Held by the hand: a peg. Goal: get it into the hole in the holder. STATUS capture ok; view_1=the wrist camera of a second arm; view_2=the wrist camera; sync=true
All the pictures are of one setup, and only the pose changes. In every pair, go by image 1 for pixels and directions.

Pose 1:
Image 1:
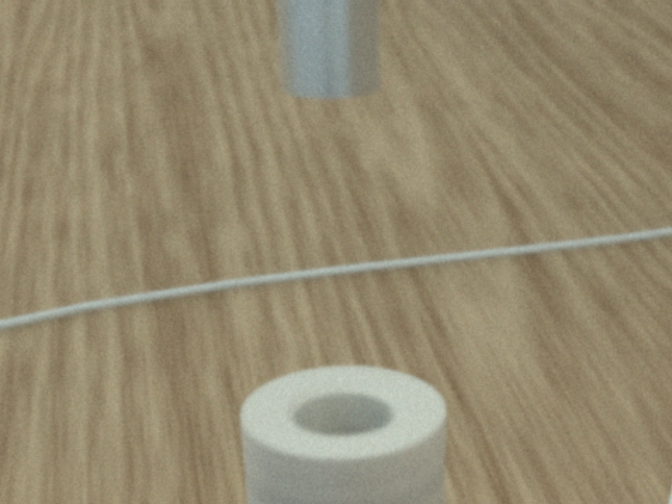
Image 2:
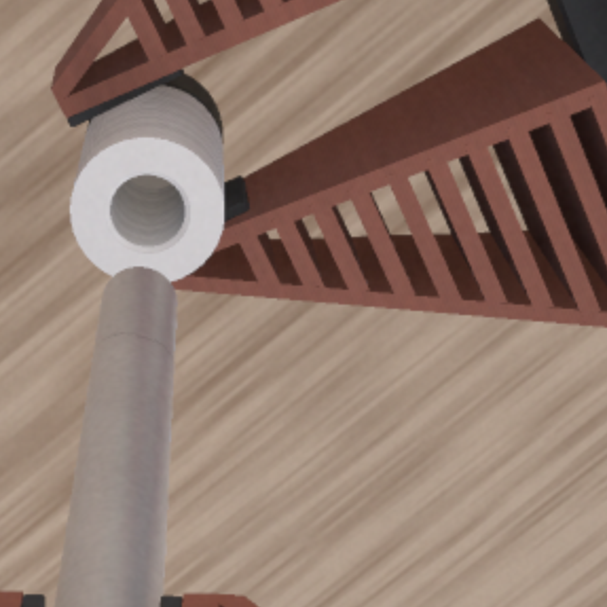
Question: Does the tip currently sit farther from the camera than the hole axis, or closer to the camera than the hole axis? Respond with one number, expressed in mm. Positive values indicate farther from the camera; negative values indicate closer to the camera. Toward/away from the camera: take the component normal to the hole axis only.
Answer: 0.0
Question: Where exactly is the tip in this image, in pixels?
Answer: (330, 87)
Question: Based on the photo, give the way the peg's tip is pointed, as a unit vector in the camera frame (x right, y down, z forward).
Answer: [0.00, 0.89, 0.46]

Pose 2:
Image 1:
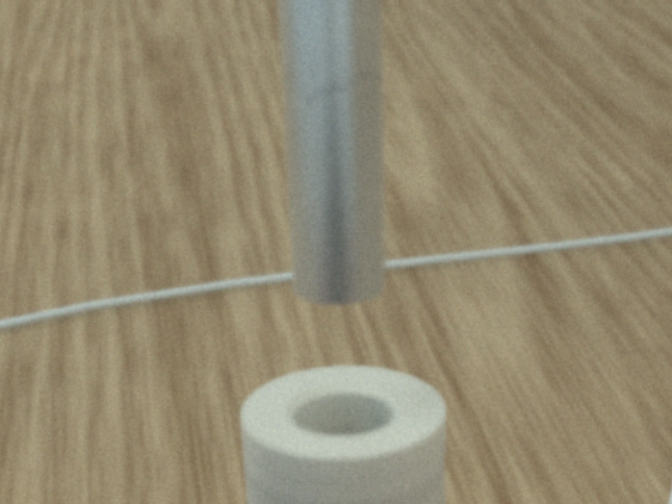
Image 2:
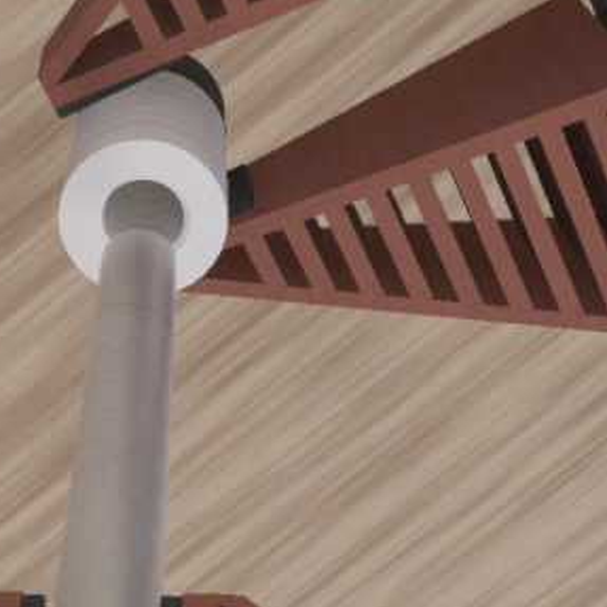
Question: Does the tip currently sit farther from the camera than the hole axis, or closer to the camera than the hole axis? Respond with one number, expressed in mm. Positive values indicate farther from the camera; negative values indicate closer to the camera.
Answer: 0.0
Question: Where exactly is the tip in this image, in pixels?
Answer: (339, 287)
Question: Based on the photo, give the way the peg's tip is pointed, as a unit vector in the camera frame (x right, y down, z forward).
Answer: [0.00, 0.89, 0.46]

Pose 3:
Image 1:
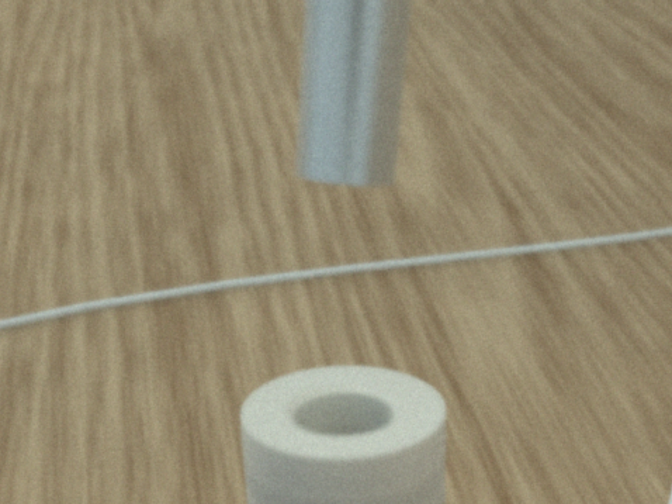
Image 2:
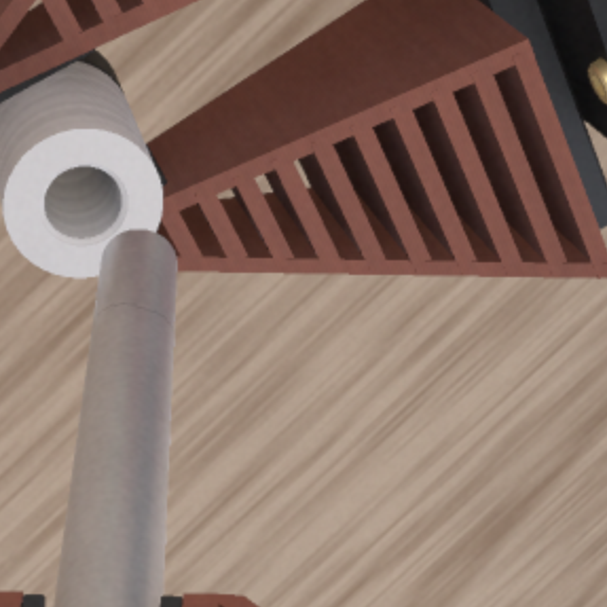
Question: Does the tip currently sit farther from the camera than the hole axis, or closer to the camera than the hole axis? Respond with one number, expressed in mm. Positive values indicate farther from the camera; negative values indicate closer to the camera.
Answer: -3.6
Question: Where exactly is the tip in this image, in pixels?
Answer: (345, 178)
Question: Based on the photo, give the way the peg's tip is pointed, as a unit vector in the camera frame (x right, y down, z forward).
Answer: [-0.10, 0.94, 0.32]

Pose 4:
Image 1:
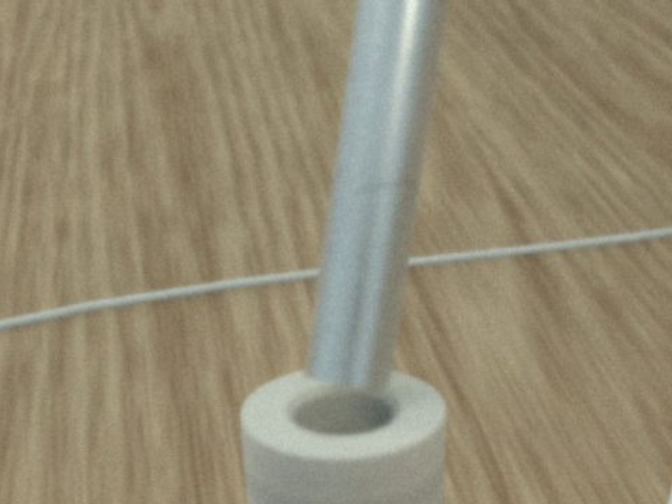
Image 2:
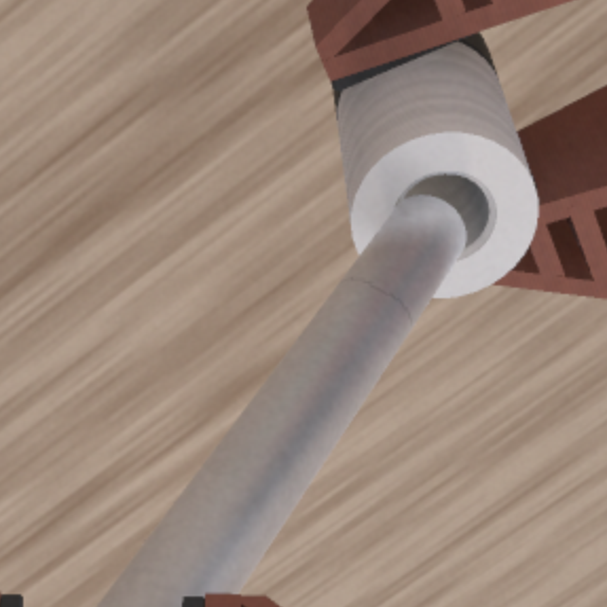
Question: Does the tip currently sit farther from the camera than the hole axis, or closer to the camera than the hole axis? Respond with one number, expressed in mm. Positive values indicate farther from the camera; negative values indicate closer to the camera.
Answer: 1.7
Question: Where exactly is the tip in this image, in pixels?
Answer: (346, 382)
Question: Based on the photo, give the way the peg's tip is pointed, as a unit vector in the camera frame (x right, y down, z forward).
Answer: [-0.15, 0.98, 0.09]
